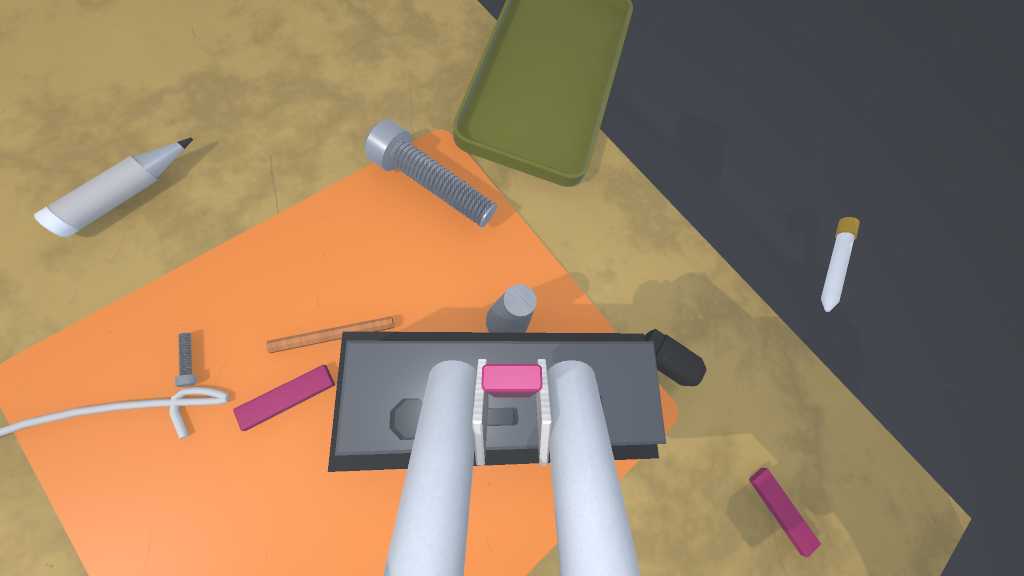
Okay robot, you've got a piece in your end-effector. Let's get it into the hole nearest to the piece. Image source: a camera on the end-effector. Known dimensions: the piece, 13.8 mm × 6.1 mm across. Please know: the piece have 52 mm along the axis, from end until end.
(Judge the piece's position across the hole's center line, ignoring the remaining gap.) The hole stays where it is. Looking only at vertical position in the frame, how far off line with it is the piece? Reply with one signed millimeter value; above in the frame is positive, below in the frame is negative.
+9.8 mm
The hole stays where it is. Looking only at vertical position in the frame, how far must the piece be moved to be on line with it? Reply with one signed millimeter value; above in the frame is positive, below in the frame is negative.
-9.8 mm
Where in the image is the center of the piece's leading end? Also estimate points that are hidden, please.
(511, 388)
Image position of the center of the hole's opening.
(500, 416)
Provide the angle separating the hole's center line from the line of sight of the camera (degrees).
7
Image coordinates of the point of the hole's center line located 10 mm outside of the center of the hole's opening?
(503, 417)
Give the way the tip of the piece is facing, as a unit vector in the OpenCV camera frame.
[0.00, 0.29, 0.96]
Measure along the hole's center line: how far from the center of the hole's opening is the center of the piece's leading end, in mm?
Can't tell exactly when looking along the axis: probably 23 to 42 mm. A look from the side would settle it.
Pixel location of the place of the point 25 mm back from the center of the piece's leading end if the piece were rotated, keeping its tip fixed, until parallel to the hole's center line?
(524, 383)
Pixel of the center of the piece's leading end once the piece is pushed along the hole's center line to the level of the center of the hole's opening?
(501, 392)
